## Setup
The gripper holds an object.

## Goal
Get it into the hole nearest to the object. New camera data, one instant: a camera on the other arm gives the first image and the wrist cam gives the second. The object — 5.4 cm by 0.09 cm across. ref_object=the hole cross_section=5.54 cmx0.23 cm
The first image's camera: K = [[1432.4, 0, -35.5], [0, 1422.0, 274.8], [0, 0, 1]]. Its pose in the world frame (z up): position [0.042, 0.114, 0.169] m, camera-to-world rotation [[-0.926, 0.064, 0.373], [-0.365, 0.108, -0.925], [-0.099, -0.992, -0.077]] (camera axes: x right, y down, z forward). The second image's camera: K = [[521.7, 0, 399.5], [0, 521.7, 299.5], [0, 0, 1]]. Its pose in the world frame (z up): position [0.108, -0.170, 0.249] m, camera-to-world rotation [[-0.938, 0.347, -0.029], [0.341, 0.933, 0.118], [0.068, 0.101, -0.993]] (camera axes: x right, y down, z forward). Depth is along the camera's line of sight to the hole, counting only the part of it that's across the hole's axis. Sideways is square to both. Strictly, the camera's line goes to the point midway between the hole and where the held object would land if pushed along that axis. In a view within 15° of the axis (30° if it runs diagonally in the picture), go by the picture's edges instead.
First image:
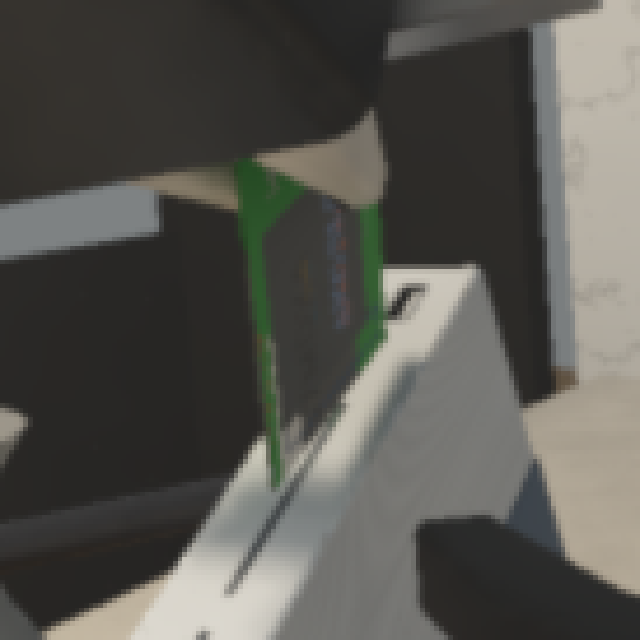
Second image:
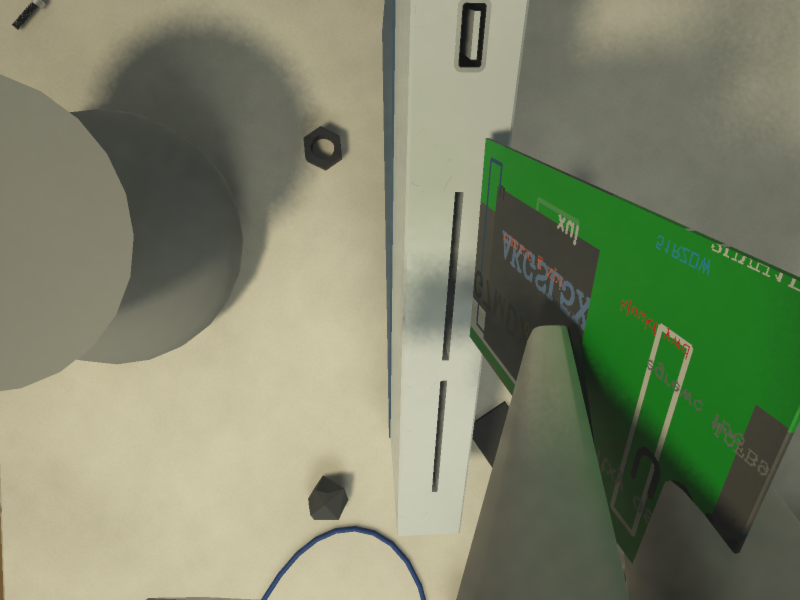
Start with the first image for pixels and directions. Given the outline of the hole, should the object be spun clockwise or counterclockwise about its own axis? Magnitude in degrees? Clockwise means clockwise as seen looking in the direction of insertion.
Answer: 0°
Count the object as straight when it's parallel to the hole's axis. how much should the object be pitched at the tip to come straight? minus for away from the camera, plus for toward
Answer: +2°
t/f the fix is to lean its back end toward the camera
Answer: false
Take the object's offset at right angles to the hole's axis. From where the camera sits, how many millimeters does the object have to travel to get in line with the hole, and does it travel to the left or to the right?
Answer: 12.8 mm, to the left
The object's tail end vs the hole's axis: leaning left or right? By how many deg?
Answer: Right, 11°
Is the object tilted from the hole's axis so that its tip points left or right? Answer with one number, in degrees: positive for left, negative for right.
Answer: 11
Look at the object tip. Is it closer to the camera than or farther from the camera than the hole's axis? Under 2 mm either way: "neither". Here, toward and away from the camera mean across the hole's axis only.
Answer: Farther
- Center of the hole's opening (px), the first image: (289, 493)
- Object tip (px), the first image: (332, 410)
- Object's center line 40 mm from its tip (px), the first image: (316, 225)
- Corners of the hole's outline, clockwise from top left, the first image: (338, 404), (348, 404), (233, 596), (221, 594)
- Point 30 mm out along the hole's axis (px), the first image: (241, 365)
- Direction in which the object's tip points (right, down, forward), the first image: [0.19, 0.87, 0.46]
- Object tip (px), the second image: (478, 246)
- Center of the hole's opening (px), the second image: (451, 284)
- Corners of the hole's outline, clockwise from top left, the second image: (454, 192), (463, 192), (449, 360), (441, 360)
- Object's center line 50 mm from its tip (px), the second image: (585, 347)
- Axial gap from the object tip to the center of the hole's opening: 7.6 mm
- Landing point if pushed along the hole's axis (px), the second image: (472, 233)
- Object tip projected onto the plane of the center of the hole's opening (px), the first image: (343, 441)
